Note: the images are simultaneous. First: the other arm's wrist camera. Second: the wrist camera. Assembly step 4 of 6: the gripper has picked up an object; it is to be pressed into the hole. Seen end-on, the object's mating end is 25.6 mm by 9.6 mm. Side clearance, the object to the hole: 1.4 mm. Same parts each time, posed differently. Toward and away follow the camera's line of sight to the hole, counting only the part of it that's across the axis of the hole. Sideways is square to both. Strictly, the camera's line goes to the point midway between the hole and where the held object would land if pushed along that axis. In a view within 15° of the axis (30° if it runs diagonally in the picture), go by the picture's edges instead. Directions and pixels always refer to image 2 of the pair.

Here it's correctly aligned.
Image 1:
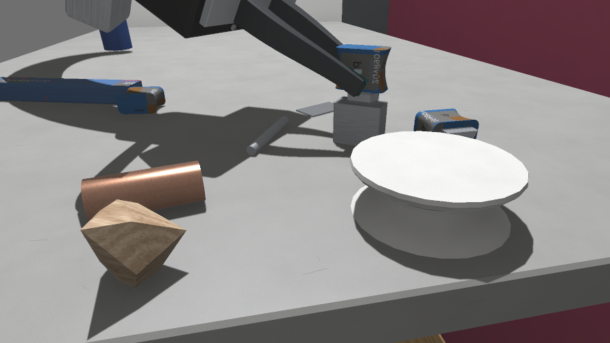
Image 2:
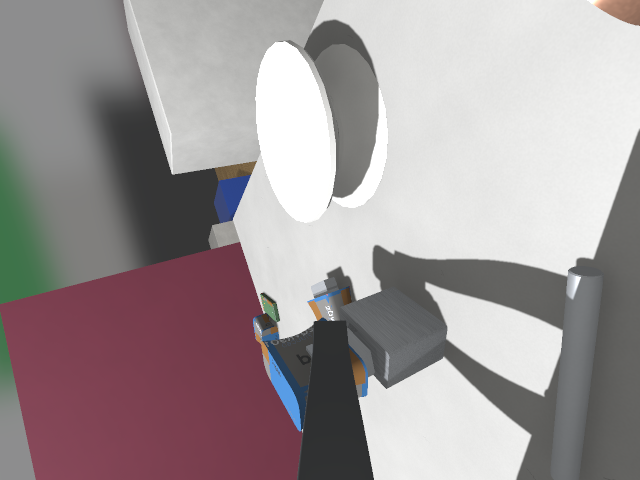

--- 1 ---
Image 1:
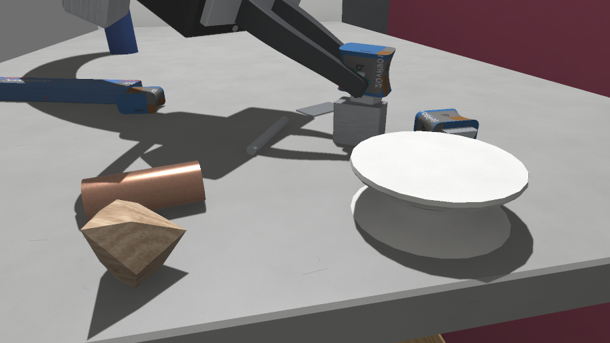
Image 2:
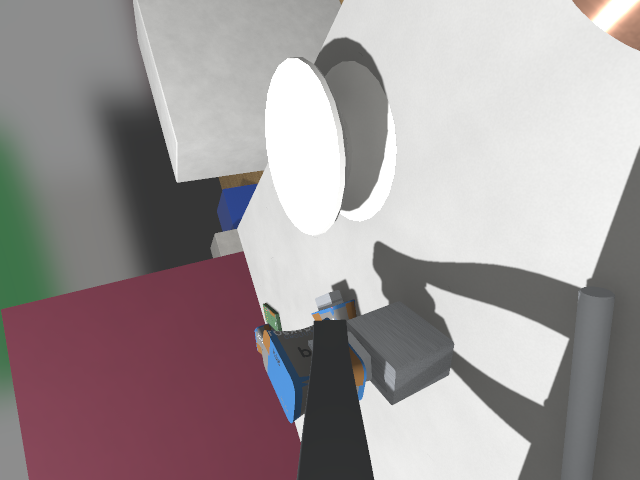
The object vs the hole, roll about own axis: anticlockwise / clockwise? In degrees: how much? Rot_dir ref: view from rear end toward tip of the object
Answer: clockwise, 1 deg
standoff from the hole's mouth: 2 mm

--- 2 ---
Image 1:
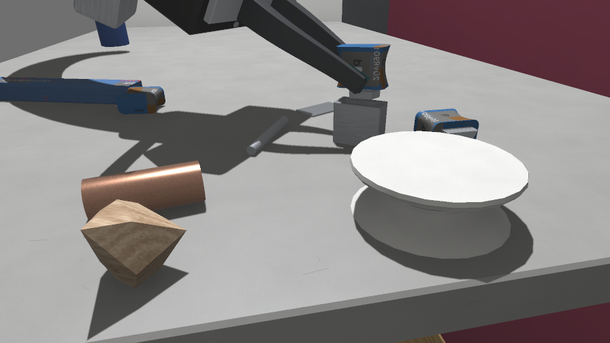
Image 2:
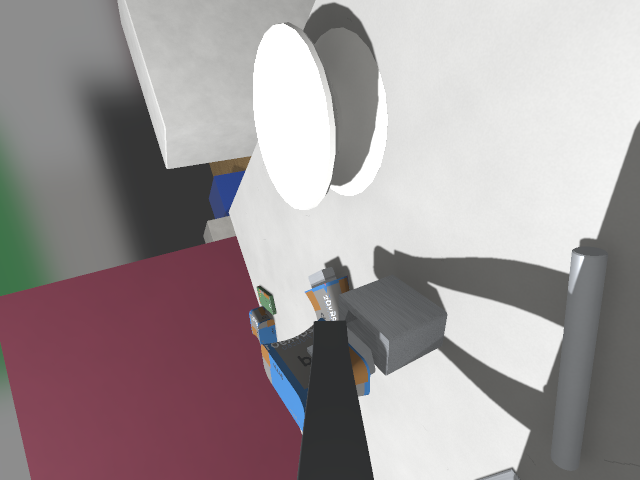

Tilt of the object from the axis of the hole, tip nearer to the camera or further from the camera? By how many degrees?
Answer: further, 1 deg

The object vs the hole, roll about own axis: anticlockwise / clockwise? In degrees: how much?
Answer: anticlockwise, 1 deg
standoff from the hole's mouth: 2 mm

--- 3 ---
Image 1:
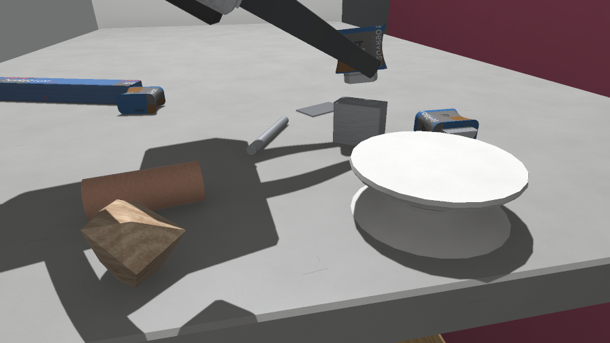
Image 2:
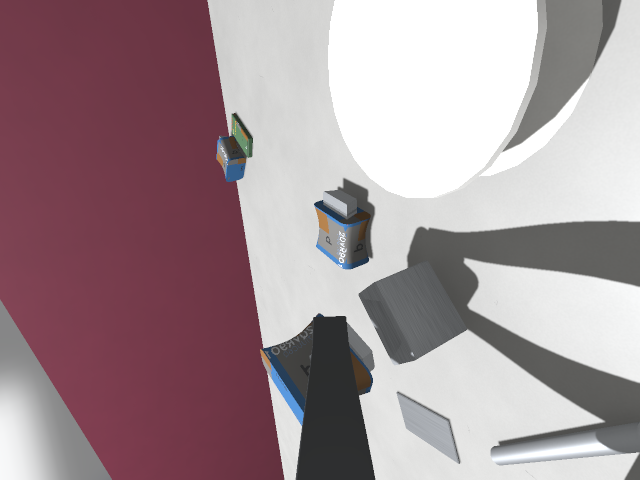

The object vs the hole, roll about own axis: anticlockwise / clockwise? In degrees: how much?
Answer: anticlockwise, 24 deg
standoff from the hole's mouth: 15 mm

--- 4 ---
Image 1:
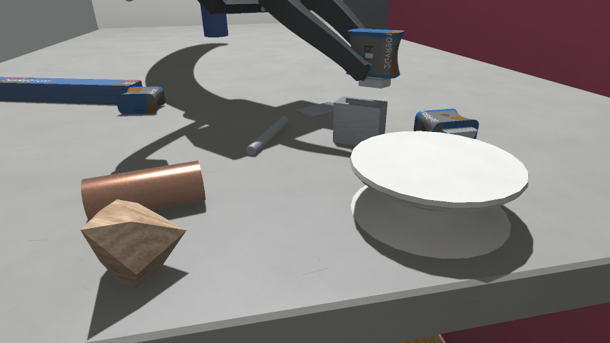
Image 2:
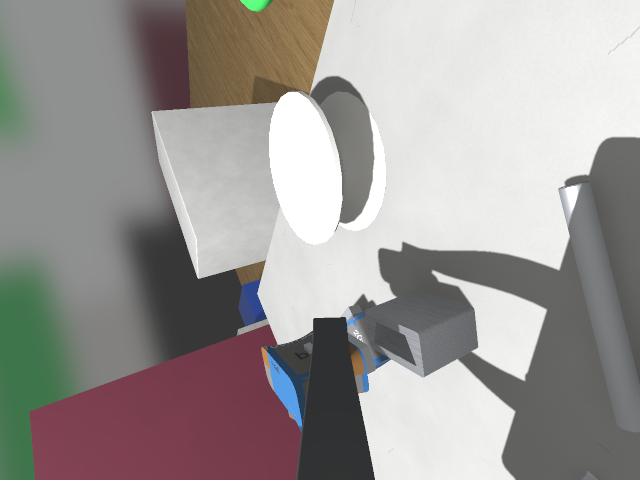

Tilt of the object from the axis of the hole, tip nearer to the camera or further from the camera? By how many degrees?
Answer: 0 deg

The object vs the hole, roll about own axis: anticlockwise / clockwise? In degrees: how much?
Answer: clockwise, 2 deg
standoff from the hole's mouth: 13 mm

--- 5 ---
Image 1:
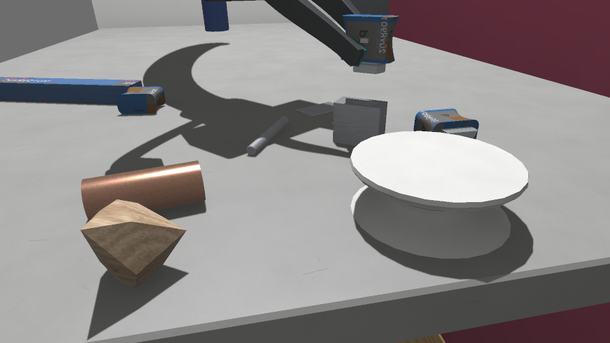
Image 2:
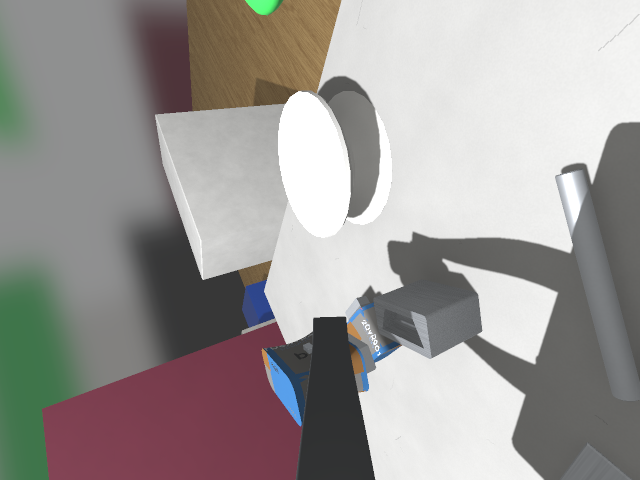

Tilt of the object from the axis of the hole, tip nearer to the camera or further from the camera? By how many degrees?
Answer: nearer, 1 deg

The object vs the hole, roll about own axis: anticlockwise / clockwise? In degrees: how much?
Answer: clockwise, 1 deg
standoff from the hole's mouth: 23 mm
